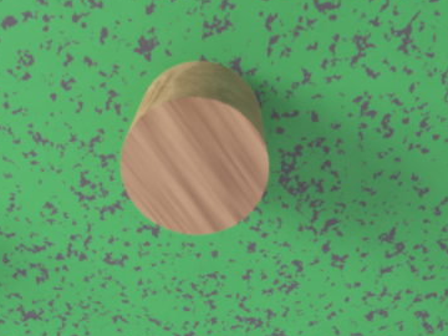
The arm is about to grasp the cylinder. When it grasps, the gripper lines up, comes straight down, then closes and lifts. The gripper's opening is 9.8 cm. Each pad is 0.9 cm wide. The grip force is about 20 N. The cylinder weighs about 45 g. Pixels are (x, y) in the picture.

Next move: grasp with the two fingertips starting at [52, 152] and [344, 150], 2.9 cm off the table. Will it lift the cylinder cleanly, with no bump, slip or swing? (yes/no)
yes
